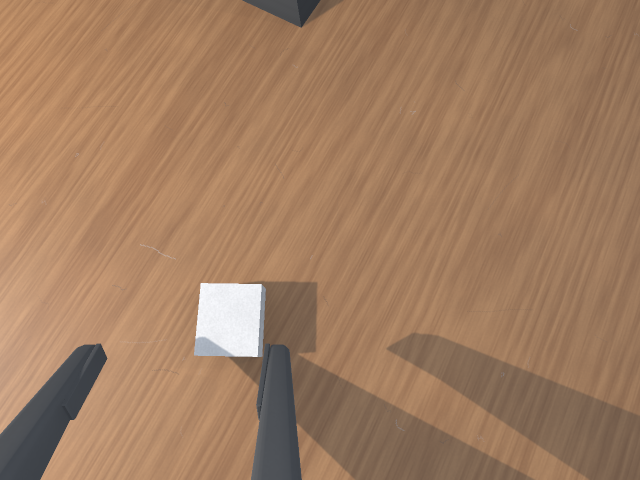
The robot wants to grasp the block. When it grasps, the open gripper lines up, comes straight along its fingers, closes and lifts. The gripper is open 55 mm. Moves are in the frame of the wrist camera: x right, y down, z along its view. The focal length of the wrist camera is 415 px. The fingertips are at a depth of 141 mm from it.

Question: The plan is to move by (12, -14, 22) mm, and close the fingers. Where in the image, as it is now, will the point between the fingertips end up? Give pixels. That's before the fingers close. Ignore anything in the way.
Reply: (235, 300)

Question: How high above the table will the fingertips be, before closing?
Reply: 9 mm

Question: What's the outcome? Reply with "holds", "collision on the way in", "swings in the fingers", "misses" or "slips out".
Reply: holds
